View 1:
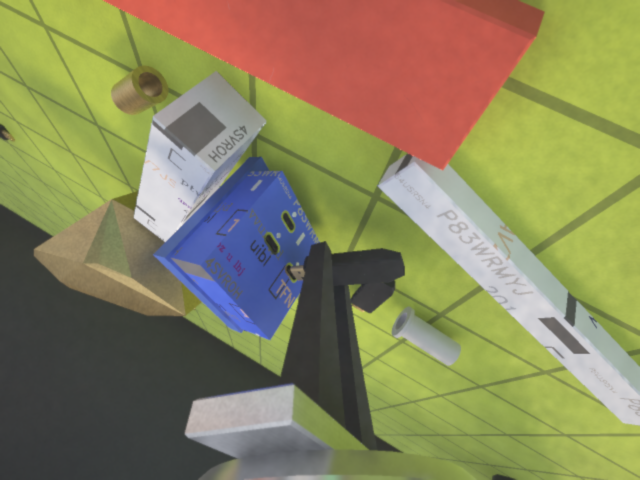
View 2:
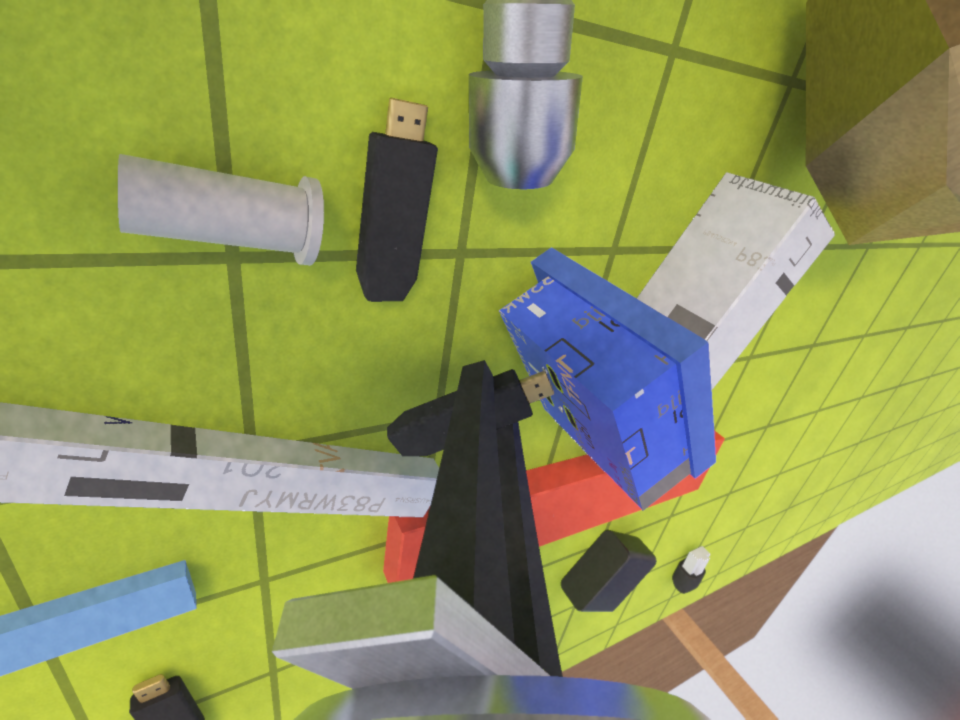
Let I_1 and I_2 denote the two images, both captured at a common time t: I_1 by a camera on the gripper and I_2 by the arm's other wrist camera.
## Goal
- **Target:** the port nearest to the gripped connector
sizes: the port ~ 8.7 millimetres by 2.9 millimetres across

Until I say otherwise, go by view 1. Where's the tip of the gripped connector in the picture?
(294, 273)
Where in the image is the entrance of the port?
(291, 272)
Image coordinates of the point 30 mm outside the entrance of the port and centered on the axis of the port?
(355, 287)
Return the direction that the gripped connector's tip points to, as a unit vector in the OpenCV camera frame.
[-0.92, 0.11, 0.37]
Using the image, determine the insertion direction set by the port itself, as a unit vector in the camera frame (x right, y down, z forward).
[-0.81, -0.12, 0.58]
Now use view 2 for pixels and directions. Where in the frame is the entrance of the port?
(554, 378)
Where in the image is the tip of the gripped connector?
(550, 382)
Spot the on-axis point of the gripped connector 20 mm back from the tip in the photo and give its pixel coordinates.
(476, 410)
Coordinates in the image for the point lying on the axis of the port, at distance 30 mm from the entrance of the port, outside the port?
(457, 449)
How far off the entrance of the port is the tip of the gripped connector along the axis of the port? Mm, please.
1.5 mm
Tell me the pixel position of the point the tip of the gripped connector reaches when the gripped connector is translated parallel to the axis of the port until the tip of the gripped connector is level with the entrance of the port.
(554, 378)
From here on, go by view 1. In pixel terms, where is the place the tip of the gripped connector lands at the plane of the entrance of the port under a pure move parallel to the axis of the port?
(291, 272)
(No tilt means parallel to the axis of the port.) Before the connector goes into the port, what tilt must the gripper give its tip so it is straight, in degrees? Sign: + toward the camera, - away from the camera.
-11°
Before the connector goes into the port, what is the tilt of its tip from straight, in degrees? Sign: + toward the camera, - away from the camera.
+11°
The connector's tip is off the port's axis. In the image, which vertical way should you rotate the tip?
Up
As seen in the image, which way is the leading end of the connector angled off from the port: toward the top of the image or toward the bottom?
bottom
